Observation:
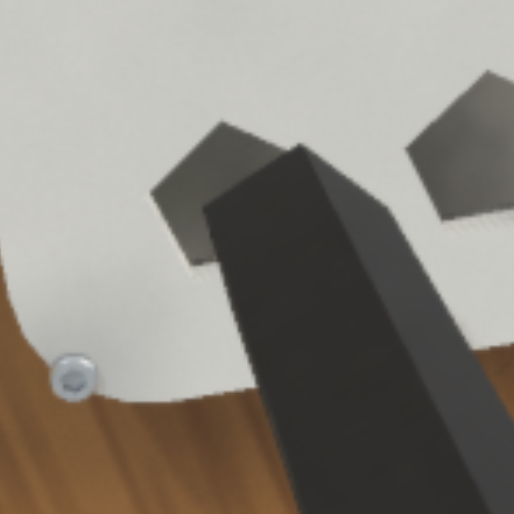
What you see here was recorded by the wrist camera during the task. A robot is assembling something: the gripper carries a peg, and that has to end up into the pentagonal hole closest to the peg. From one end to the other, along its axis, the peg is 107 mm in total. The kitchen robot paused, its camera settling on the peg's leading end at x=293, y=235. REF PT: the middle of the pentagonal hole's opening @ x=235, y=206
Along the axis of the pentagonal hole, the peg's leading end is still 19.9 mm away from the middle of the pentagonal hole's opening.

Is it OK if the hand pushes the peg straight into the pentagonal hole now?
Not yet. Swing the peg's rear end 2° to the left, pivoting on its leading end. Twist it 12° anticlockwise, as seen from its rear end. Move the peg 5 mm to the left and 2 mm further from the camera. Then push it straight in.
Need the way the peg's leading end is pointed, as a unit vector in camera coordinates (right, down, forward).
[0.02, -0.43, 0.90]
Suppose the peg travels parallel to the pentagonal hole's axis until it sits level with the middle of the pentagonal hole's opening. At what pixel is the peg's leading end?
x=273, y=173
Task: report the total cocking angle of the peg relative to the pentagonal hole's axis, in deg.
2°
